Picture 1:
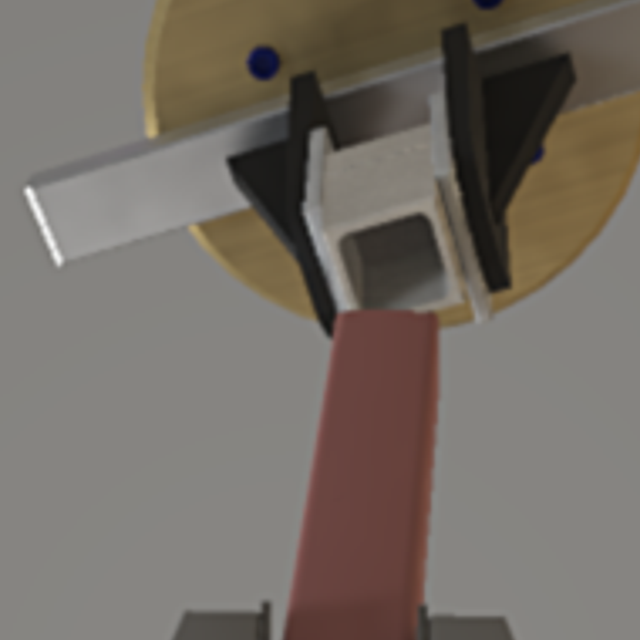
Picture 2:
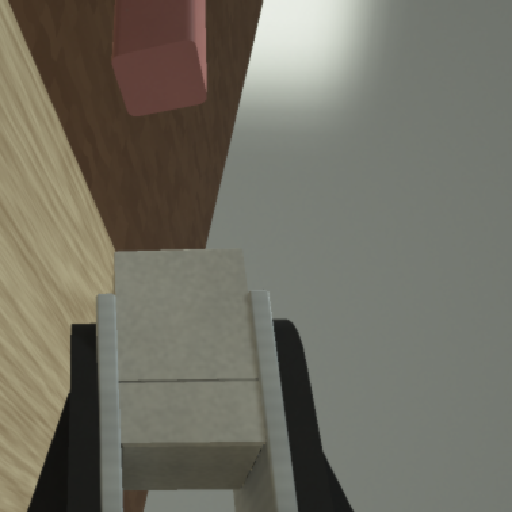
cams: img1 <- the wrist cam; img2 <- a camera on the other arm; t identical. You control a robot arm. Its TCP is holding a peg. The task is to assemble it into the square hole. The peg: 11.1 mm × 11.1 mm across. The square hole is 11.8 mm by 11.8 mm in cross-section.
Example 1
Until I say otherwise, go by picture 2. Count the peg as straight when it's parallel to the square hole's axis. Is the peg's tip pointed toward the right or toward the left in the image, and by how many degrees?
Toward the left, 4°
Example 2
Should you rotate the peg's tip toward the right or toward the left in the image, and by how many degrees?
Toward the right, 4°
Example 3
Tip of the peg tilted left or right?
Left
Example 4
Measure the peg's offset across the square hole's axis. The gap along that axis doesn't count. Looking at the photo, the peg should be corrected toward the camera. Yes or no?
No
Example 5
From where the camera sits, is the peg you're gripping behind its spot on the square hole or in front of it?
In front
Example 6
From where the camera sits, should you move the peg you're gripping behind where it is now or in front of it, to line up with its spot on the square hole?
Behind
